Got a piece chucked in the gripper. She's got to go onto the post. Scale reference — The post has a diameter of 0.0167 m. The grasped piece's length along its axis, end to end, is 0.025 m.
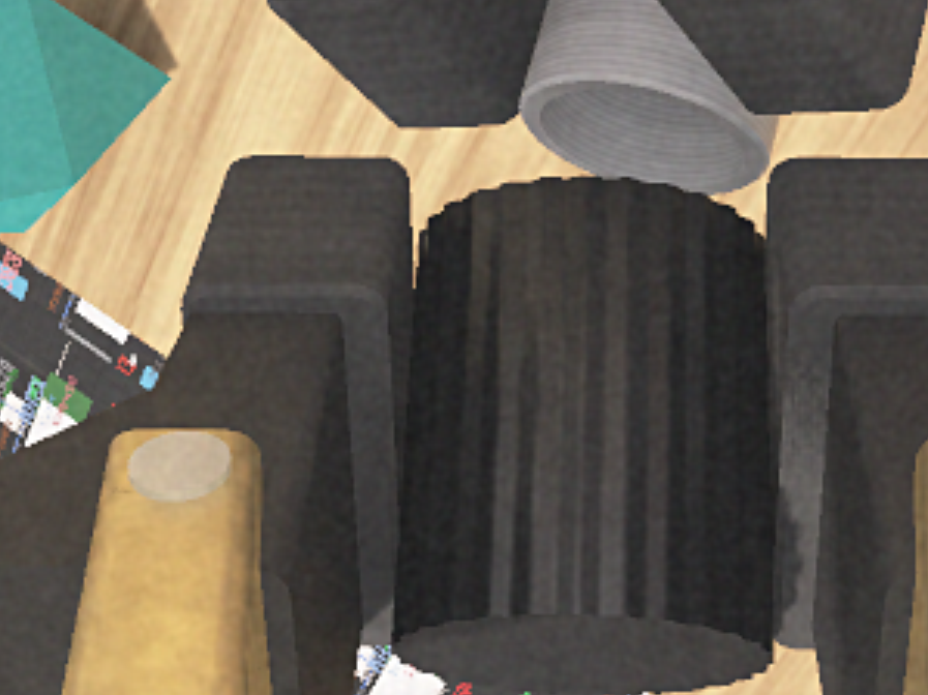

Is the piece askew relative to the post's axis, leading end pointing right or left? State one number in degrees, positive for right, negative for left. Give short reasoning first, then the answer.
Leading end at [592, 250]
20 mm back along its center line: [584, 566]
If it were straight, that would be at [510, 560]
The difference has a component of 72.7 px right
At about 17.16 px/mm, that's 72.7 / 17.16 = 4.2 mm
Its back end leans asin(4.2 / 20) = 12° that way, so its leading end points left
So: -12

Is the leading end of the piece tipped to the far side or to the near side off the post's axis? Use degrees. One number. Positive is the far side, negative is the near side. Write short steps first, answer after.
If it were straight, the piece would be seen about 70° from end-on
It's seen about 66° from end-on
Its back end leans 70 - 66 = 4° to the near side, so its leading end points to the far side
So: 4

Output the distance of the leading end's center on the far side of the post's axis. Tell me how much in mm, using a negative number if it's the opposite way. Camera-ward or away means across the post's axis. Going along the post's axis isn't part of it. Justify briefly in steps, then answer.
Leading end at [592, 250], post at [642, 141]
Gap along the axis ≈ 8.6 mm
Pushed straight on, it lands at [623, 129]
Its miss has a component of 6.3 px to the near side
Scale that way ≈ 6.27 px/mm
Offset = 6.3 / 6.27 = 1.0 mm
So: -1.0

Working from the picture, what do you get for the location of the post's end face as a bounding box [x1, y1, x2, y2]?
[518, 78, 768, 197]

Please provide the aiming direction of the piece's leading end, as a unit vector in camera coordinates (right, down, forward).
[0.03, -0.90, 0.44]

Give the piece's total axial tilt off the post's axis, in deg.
13°
